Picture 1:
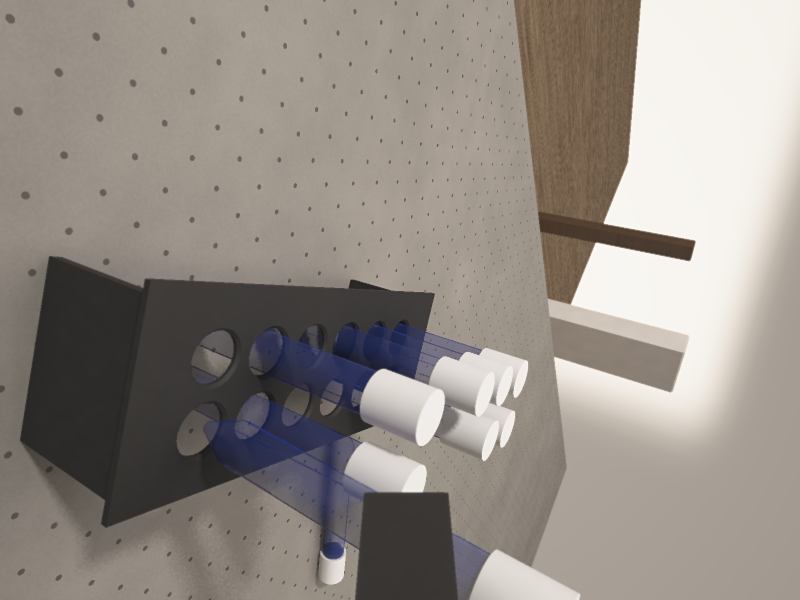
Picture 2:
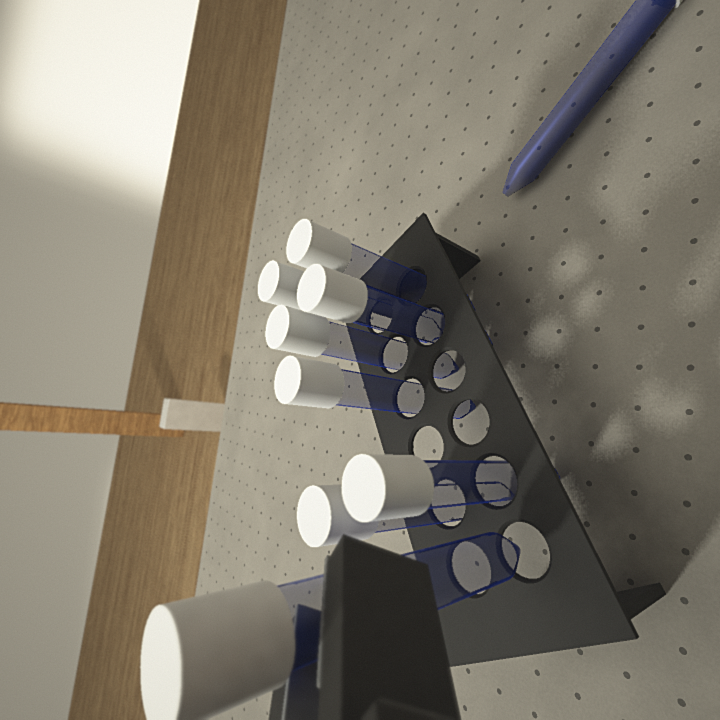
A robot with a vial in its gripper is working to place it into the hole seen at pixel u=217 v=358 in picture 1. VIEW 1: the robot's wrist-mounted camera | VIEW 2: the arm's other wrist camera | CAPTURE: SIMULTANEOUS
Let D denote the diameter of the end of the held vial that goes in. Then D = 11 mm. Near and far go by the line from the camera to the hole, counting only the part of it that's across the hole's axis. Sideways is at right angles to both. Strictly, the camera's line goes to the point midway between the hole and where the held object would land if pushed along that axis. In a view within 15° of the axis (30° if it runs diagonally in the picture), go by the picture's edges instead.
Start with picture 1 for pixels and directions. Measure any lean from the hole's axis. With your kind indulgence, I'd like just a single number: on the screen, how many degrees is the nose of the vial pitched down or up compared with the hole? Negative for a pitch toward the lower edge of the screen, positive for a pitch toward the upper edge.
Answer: +2°
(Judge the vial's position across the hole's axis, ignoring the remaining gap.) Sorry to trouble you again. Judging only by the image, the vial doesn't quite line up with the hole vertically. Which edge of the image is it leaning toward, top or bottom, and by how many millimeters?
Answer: Bottom, 14.9 mm
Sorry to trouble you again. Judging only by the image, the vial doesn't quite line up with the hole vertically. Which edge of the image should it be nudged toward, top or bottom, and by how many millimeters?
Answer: Top, 14.9 mm
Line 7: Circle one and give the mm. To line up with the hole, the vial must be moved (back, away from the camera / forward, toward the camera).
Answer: Forward, toward the camera, 8.0 mm
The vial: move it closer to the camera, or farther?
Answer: Closer
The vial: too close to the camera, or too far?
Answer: Too far
